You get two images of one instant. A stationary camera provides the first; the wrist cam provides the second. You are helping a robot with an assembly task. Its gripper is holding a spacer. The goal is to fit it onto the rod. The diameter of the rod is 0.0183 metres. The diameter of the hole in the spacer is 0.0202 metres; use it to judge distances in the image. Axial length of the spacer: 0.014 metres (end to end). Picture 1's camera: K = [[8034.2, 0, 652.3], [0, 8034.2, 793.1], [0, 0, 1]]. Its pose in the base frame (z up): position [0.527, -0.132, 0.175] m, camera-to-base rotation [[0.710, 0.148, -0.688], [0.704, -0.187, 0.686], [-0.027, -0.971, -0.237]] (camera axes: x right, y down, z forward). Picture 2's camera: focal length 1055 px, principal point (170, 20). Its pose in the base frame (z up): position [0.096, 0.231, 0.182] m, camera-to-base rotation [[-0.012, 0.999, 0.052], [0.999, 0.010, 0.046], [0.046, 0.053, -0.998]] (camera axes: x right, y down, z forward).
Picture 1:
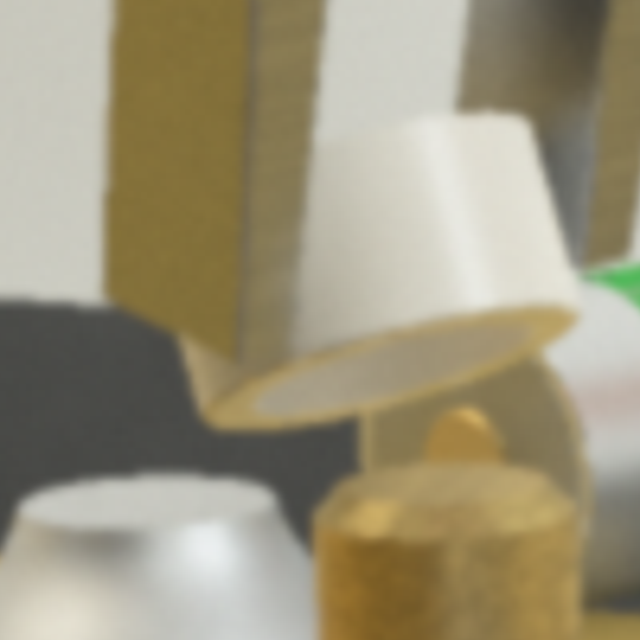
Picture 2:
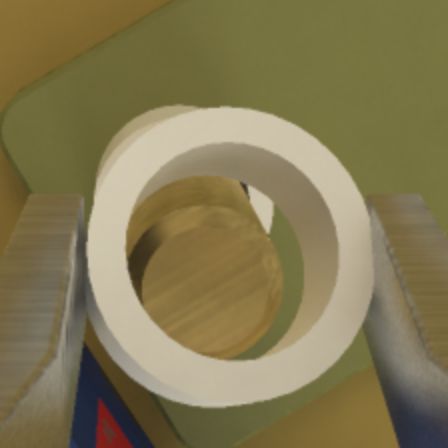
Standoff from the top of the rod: 7.5 mm
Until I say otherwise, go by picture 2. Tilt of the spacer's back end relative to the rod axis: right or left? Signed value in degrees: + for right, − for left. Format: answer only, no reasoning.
11
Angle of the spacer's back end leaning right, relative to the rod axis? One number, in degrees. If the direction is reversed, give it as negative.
11
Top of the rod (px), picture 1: (443, 483)
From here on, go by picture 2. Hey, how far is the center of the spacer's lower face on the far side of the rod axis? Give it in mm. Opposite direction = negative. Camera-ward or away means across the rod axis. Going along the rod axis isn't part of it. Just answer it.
-4.4
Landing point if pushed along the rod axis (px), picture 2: (205, 250)
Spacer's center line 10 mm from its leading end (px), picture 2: (226, 254)
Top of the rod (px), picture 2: (205, 289)
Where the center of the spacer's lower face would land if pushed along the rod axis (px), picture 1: (397, 476)
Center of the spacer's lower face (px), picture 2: (210, 269)
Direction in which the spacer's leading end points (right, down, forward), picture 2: [-0.12, 0.37, 0.92]
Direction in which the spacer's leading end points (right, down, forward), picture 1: [0.27, 0.96, -0.12]
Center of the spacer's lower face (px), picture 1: (393, 369)
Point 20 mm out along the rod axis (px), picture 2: (222, 355)
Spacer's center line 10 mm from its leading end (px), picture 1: (355, 232)
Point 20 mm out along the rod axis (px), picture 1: (433, 196)
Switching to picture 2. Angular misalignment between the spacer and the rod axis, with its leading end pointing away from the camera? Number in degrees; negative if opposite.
23
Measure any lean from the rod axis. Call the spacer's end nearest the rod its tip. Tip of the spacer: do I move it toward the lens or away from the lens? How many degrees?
Toward the lens, 23°
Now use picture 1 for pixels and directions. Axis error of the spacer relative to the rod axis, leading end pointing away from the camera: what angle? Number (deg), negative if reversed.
-21
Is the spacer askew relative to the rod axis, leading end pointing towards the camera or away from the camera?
Towards
